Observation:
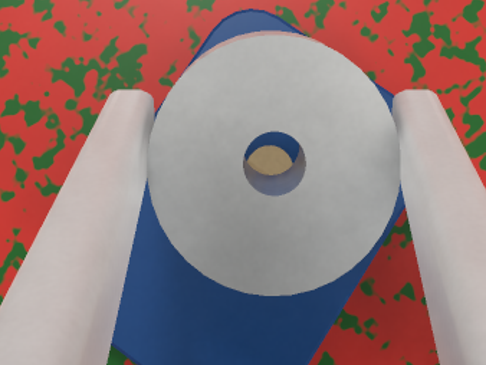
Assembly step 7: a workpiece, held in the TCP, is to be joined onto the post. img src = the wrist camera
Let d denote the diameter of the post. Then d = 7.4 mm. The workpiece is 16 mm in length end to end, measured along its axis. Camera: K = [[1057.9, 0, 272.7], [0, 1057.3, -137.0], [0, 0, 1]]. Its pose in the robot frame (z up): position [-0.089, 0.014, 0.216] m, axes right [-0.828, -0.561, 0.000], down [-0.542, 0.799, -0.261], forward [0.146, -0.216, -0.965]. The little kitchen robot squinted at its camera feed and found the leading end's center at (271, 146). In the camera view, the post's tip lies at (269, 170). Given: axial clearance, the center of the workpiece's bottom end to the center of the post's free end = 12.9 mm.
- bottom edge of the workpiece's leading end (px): (270, 264)
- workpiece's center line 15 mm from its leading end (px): (274, 162)
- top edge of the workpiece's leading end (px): (271, 30)
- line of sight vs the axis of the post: 1°
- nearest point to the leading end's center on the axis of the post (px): (269, 171)
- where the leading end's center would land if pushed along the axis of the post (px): (271, 146)

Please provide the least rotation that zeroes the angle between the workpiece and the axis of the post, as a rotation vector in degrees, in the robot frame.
[6, 6, 0]

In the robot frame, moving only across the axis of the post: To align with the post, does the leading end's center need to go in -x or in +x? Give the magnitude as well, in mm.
-x, 1.8 mm

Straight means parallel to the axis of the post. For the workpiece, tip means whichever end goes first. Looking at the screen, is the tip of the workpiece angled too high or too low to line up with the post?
Too high

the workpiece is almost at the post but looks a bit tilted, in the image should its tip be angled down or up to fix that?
its tip should be angled down.

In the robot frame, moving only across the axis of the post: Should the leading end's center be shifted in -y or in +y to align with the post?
+y

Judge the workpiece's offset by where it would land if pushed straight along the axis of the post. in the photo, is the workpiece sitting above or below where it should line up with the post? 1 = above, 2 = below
1

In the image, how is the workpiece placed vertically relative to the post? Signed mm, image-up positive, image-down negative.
+3.6 mm

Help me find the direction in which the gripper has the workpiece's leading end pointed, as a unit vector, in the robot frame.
[0.11, -0.10, -0.99]

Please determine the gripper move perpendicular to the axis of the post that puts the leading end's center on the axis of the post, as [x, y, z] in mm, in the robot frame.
[-1.8, 3.1, 0.0]

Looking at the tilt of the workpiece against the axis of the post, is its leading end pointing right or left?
left

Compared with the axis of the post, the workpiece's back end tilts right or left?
right
